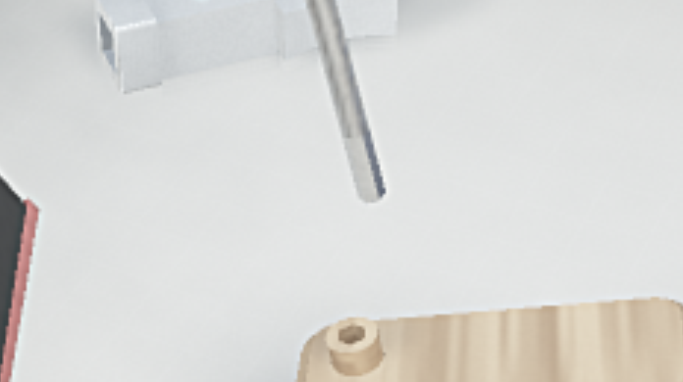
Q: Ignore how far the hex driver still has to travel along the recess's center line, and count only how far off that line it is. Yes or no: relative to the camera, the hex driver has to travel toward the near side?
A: No

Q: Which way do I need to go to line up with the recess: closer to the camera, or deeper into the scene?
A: Deeper into the scene.

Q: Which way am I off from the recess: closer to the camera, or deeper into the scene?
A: Closer to the camera.

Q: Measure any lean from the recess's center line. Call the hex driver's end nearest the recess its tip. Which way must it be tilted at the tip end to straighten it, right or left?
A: left

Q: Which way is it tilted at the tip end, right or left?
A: right

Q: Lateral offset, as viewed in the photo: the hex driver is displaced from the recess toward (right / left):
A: Right
